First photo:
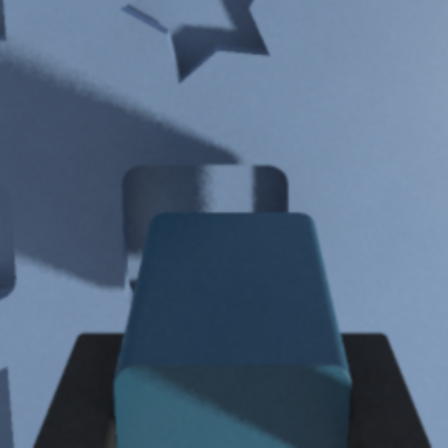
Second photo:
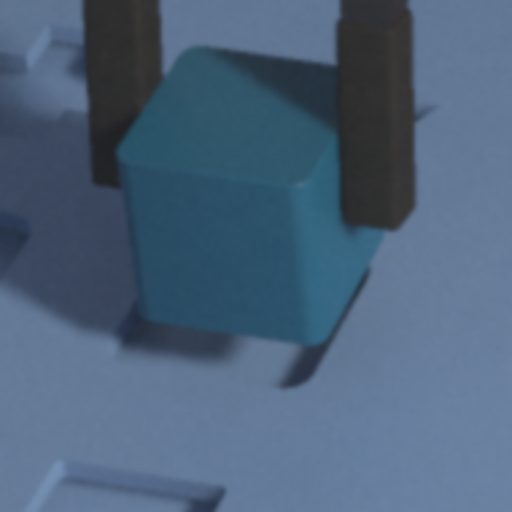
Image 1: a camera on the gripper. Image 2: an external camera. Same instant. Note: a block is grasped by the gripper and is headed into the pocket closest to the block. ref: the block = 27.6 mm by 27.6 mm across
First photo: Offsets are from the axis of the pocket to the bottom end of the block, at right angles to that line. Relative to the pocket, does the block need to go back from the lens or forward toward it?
Forward toward the lens, 1.6 mm.

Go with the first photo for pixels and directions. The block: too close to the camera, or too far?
Too far

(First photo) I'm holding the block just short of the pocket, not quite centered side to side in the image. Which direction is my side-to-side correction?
Leftward.

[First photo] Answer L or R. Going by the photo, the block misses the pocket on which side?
R
